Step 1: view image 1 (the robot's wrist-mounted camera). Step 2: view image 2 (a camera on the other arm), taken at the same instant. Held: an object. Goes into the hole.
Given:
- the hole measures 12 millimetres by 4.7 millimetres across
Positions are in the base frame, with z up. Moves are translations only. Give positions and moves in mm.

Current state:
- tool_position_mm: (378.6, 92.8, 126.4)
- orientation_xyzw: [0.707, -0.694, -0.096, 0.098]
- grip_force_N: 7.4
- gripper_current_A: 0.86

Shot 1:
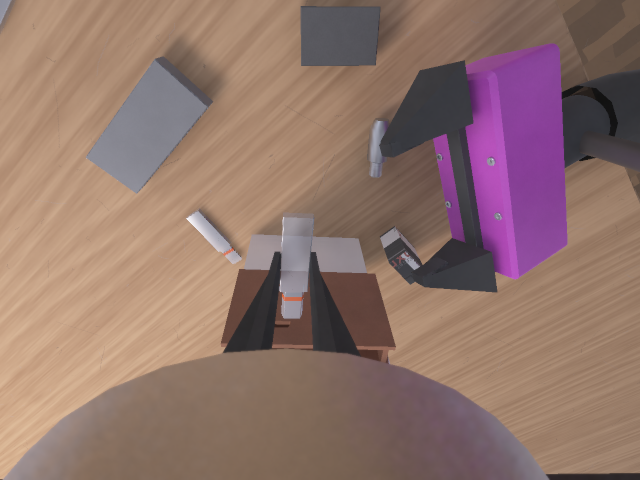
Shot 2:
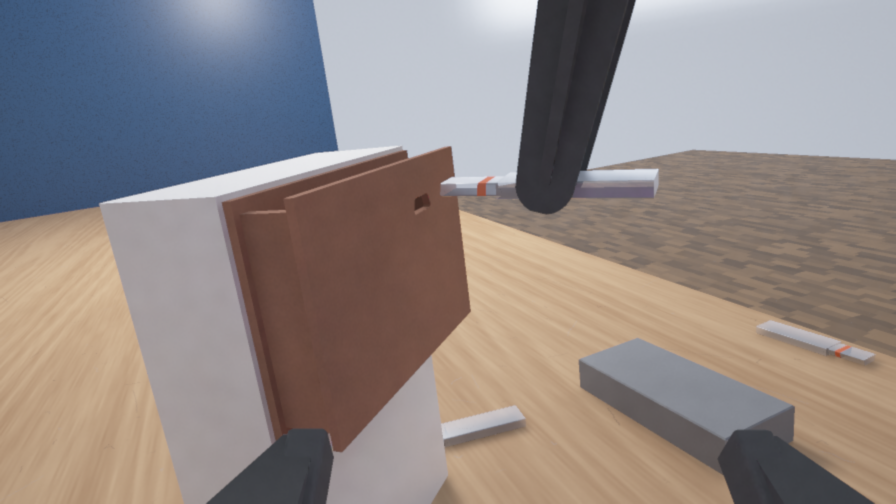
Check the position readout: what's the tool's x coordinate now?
378.6

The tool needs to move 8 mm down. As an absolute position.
(378.6, 92.8, 118.4)
